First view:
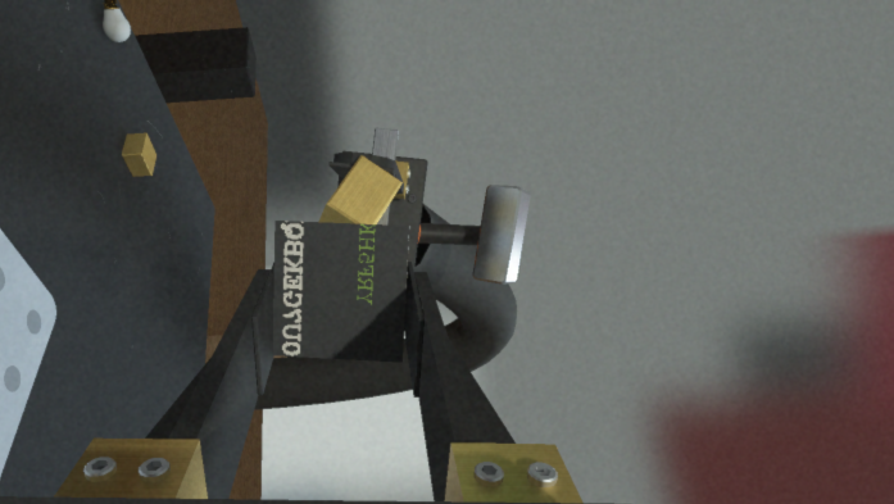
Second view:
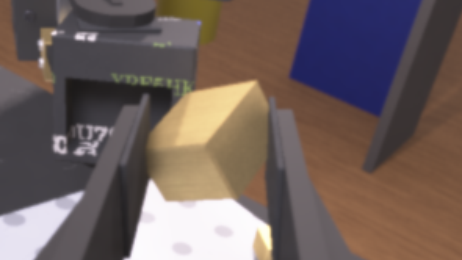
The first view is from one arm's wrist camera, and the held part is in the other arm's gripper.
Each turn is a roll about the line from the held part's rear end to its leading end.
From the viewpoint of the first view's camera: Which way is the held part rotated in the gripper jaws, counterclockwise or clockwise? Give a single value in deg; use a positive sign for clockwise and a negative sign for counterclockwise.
30
